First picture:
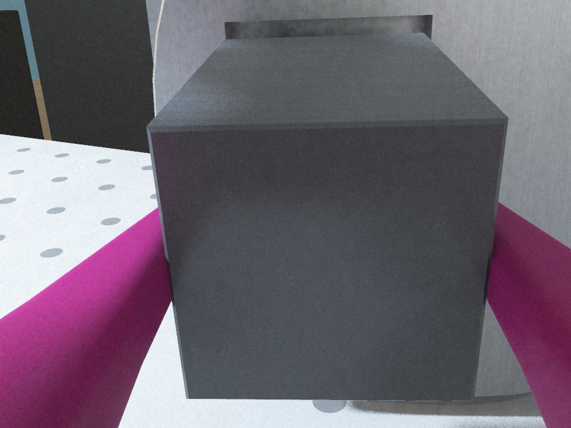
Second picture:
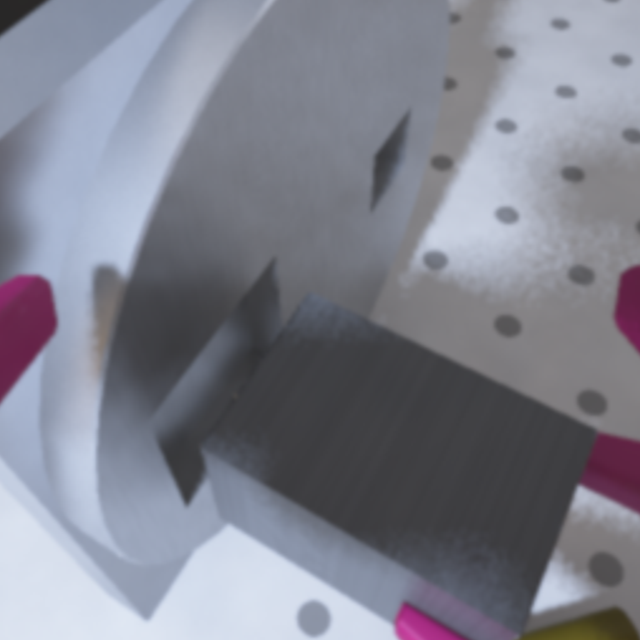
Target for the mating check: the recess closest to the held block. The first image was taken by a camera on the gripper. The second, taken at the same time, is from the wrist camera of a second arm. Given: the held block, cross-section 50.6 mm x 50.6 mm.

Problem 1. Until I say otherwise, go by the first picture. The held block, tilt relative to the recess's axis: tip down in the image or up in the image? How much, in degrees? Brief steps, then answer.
Tip at (324, 130)
50 mm back along its center line: (325, 206)
If it were straight, that would be at (325, 196)
The difference has a component of 10.4 px down in the image
At about 4.7 px/mm, that's 10.4 / 4.7 = 2.2 mm
Its rear end leans asin(2.2 / 50) = 3° that way, so its tip points up in the image
Answer: Up, 3°
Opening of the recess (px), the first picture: (328, 120)
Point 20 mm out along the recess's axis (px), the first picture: (329, 139)
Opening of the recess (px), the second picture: (229, 387)
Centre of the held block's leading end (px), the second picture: (260, 408)
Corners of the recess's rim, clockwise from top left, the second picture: (275, 254), (285, 362), (186, 508), (147, 422)
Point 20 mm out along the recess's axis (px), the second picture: (290, 419)
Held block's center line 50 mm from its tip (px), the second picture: (428, 500)
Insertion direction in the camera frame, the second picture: [-0.86, -0.39, 0.34]
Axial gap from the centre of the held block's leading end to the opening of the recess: 11.3 mm
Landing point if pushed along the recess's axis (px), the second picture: (226, 390)
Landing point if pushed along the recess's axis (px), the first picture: (324, 120)
